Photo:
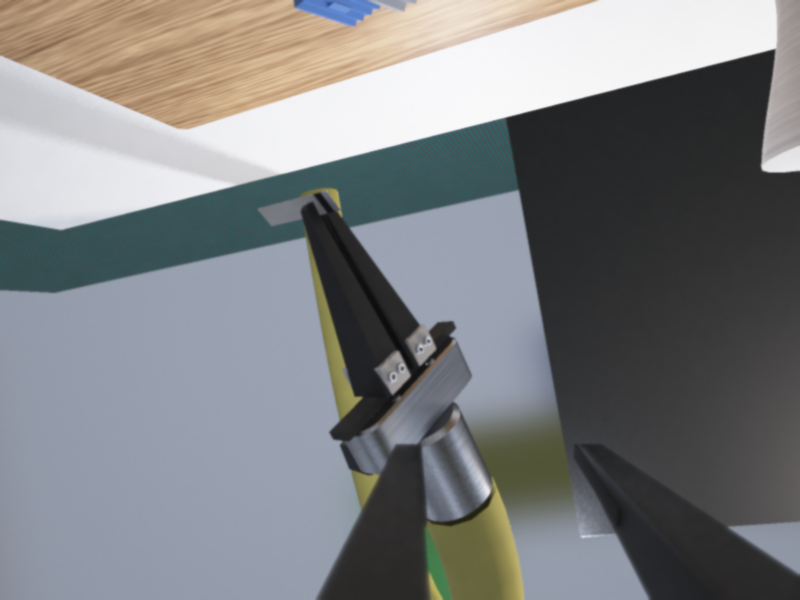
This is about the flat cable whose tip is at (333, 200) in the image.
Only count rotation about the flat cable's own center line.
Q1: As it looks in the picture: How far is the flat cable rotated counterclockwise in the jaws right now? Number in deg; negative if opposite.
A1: 16
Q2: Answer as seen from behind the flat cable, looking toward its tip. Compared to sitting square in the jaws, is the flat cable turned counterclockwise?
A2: No
